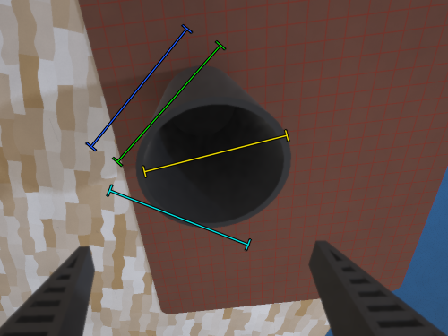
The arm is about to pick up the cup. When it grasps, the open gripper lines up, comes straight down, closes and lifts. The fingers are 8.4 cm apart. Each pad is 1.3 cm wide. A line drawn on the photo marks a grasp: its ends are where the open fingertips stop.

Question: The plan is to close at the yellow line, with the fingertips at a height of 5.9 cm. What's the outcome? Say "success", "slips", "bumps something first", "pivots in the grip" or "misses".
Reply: success
